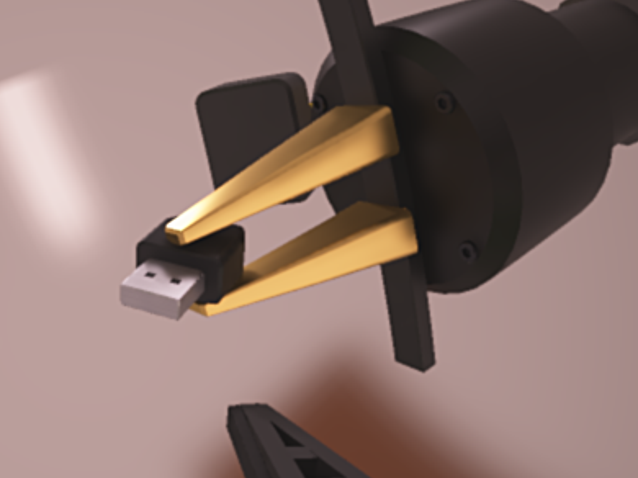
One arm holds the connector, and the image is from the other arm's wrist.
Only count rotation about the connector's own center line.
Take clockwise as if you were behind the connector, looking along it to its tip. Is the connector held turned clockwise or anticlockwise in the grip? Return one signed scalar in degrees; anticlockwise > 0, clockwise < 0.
19.5
